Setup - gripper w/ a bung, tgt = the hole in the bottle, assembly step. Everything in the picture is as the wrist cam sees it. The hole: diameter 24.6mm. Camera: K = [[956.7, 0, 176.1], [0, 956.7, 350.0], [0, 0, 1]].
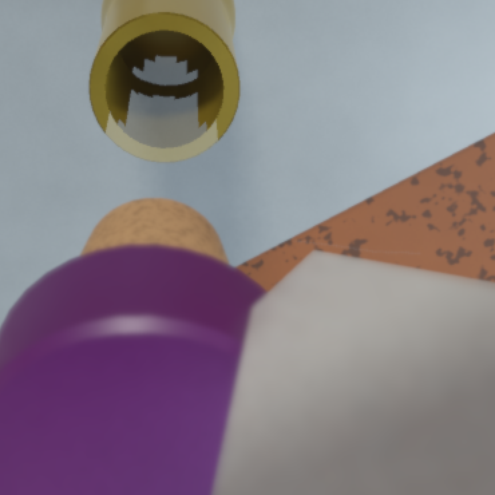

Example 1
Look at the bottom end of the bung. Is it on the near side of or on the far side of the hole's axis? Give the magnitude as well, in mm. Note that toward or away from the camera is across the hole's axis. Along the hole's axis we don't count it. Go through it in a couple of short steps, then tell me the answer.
Tip at [154, 263], hole at [164, 91]
Gap along the axis ≈ 79.9 mm
Pushed straight in, it lands at [164, 90]
Its miss has a component of 0.2 px to the near side
Scale that way ≈ 4.81 px/mm
Offset = 0.2 / 4.81 = 0.0 mm
So: 0.0 mm
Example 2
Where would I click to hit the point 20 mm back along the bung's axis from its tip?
[150, 338]
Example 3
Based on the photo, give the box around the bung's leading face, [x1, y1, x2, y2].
[84, 197, 224, 323]
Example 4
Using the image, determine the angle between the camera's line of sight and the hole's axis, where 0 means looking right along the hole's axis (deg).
16 degrees
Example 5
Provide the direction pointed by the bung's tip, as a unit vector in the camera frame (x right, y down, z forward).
[0.01, -0.52, 0.85]
